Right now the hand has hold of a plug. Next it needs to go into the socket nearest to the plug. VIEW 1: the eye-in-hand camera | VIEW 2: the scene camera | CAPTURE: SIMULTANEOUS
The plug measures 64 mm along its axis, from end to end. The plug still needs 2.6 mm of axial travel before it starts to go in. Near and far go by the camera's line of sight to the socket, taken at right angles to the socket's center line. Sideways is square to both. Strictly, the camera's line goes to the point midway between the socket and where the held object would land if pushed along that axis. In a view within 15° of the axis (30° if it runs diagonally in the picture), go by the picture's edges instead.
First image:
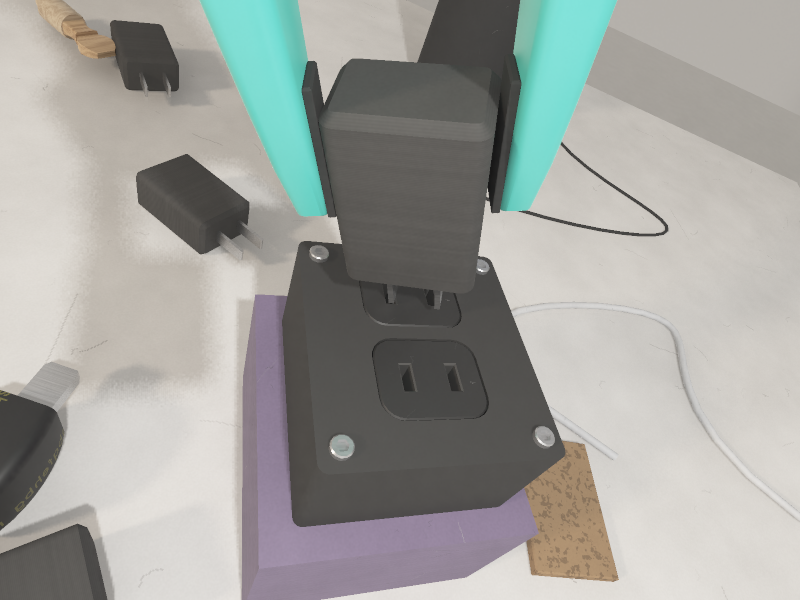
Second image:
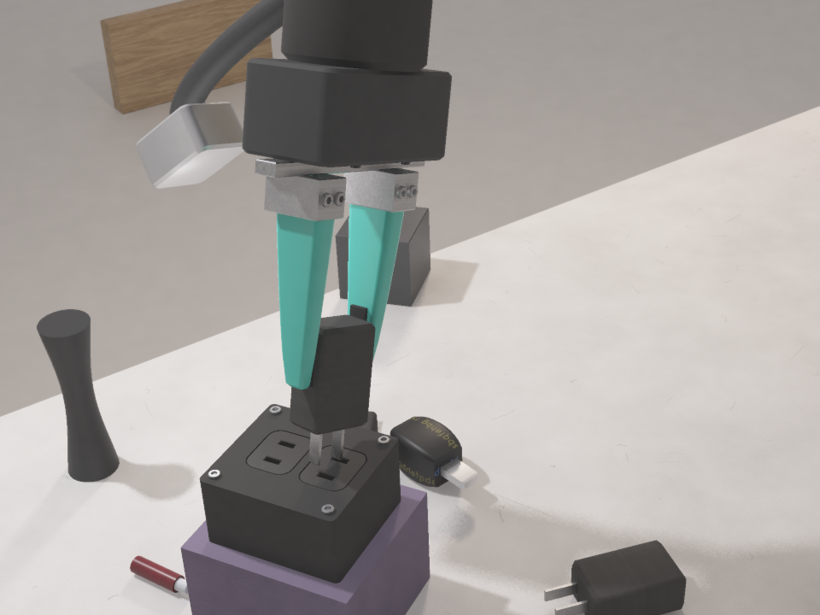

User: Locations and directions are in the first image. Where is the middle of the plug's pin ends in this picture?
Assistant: (415, 297)
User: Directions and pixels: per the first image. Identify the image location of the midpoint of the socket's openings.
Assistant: (410, 293)
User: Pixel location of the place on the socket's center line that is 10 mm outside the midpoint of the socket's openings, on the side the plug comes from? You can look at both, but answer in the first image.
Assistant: (421, 270)
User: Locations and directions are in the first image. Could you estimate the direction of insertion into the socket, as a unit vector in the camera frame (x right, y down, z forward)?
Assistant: [-0.30, 0.63, 0.72]
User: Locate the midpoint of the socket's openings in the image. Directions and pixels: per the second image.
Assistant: (333, 467)
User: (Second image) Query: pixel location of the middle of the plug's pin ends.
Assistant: (325, 460)
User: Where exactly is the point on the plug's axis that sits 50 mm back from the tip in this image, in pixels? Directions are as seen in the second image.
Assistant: (333, 352)
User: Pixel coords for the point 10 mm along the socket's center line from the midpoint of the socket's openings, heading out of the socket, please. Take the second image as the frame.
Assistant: (331, 449)
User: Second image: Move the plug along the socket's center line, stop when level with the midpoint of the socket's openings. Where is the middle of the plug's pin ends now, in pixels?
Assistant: (325, 465)
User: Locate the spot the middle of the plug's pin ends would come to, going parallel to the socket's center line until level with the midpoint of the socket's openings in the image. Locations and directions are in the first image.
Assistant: (412, 303)
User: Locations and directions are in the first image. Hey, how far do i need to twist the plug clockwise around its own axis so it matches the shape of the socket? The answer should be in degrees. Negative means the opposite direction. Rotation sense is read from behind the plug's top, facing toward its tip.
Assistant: -21
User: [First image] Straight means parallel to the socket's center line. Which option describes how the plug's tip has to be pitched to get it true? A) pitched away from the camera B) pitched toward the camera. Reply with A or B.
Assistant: B
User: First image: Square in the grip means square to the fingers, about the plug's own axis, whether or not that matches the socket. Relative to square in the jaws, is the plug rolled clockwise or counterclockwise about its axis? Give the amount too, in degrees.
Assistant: clockwise, 11 deg
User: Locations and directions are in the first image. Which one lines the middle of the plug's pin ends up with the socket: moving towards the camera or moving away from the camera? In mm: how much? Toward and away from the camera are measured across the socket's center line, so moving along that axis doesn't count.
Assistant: away, 3.1 mm
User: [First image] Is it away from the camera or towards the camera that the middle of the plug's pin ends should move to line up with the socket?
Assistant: away
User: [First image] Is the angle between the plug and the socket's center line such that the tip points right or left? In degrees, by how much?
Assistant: right, 16 deg
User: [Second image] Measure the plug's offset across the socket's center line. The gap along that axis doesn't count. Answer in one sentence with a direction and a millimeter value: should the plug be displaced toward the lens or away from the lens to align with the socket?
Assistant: It should be displaced 1.9 mm toward the lens.
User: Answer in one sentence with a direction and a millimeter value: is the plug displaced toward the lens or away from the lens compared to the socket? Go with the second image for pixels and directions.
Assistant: It is displaced 1.9 mm away from the lens.
